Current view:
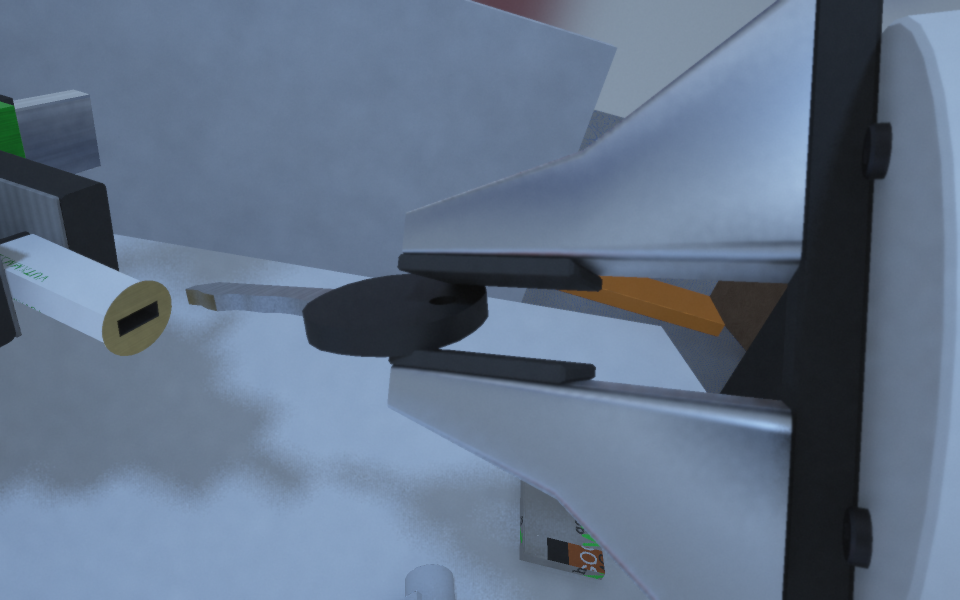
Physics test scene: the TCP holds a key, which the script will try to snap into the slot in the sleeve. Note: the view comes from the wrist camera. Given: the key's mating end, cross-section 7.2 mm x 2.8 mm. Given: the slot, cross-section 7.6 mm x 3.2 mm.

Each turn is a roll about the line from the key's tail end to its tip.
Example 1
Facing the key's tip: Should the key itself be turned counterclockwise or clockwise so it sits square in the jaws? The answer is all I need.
Counterclockwise
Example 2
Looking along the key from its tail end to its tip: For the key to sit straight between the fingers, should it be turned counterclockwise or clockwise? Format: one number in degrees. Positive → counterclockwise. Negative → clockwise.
-23
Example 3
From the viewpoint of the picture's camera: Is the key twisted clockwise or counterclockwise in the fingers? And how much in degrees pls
23 degrees counterclockwise
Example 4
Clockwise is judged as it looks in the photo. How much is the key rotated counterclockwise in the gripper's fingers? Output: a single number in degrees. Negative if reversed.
23
